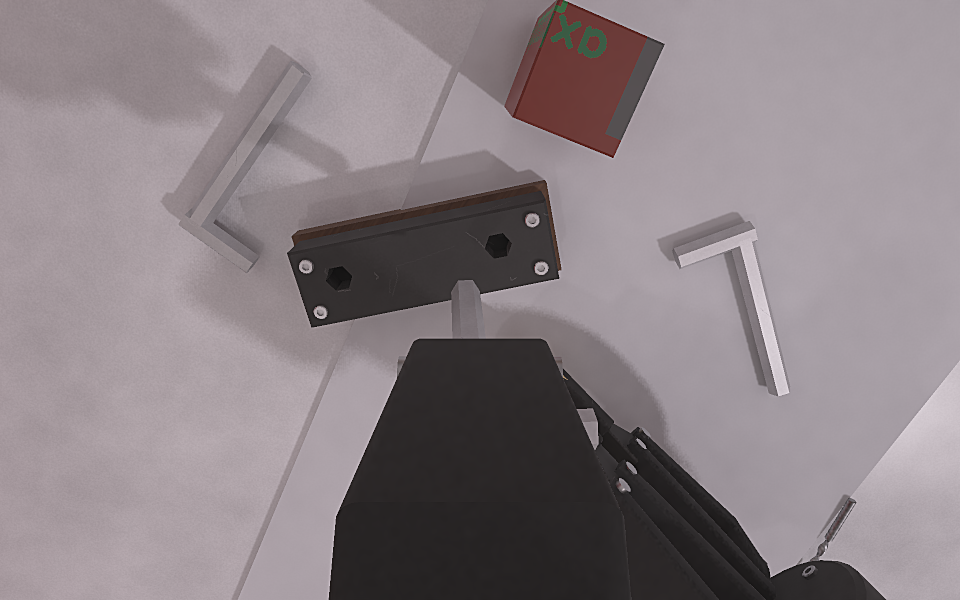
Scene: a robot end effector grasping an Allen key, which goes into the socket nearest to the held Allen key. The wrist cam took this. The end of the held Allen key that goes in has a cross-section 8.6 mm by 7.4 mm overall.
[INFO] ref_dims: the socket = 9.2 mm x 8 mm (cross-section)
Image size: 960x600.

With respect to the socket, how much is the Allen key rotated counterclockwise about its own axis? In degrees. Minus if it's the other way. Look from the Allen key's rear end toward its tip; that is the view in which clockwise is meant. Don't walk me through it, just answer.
-12

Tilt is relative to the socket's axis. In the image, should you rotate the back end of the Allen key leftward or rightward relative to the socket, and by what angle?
Leftward, 3°

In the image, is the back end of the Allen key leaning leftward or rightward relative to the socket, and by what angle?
Rightward, 3°

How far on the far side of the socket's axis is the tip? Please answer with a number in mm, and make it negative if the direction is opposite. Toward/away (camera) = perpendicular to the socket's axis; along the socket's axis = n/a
7.1

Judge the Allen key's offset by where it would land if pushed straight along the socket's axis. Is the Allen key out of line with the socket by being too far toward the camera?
No

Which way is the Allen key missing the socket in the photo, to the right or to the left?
It's missing it to the left.

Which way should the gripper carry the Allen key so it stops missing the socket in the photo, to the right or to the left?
It should carry it to the right.

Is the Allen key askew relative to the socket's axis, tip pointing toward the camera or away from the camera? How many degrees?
6 deg toward

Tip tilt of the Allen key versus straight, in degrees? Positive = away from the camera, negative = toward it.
-6°

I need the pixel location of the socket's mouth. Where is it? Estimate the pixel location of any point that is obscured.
(498, 246)

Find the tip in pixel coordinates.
(465, 290)

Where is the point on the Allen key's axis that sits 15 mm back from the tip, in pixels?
(467, 313)

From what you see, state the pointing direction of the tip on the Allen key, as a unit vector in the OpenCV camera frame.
[-0.05, -0.43, 0.90]

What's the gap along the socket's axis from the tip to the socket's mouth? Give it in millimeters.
24.2 mm

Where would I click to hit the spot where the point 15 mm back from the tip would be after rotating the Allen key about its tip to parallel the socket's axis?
(464, 308)

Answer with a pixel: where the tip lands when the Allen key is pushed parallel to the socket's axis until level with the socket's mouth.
(467, 267)

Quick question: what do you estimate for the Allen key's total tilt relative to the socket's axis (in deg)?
6
